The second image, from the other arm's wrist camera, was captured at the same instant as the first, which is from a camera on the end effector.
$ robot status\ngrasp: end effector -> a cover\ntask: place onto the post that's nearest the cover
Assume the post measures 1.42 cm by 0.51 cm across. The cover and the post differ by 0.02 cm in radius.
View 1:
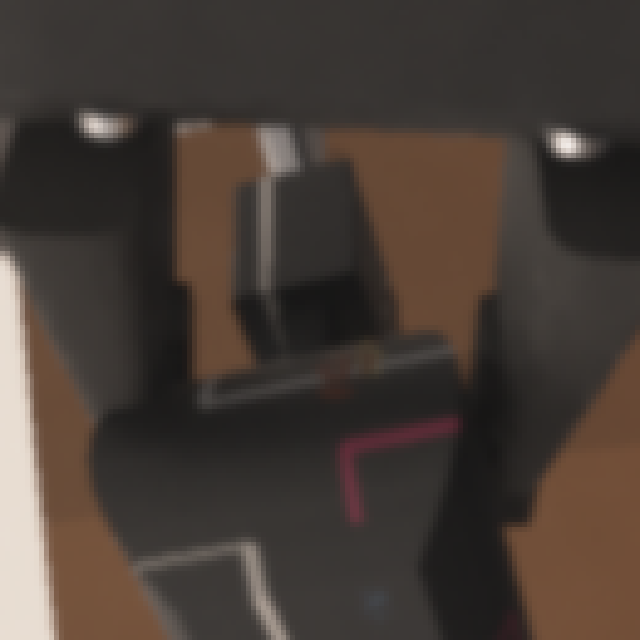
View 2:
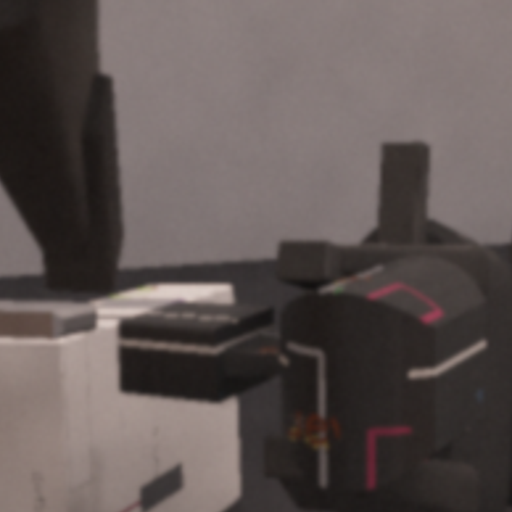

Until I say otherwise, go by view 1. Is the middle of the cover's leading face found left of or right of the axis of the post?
right
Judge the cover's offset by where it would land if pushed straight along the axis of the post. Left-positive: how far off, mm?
-4.0 mm
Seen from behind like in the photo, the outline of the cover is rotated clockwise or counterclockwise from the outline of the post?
counterclockwise
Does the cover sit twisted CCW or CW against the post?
It sits twisted 3° CCW.
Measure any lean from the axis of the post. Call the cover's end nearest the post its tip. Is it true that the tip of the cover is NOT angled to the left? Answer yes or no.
no
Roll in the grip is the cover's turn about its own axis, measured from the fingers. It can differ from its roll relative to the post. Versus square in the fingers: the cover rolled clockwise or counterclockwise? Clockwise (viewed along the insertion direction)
counterclockwise
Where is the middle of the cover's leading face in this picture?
[319, 248]
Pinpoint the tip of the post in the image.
[288, 166]
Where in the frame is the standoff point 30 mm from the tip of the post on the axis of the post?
[277, 331]
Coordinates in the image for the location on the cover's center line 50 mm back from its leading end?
[330, 599]
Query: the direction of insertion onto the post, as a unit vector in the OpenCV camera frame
[0.08, -0.70, 0.71]
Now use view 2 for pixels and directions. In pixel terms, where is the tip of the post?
[80, 321]
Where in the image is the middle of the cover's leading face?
[150, 345]
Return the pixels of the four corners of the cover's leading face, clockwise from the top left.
[115, 320], [180, 299], [182, 368], [118, 394]
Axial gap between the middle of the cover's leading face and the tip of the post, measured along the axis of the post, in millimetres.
15.6 mm
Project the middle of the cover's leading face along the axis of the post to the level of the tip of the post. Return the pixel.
[78, 342]
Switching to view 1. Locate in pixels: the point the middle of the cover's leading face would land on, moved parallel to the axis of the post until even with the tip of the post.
[321, 168]
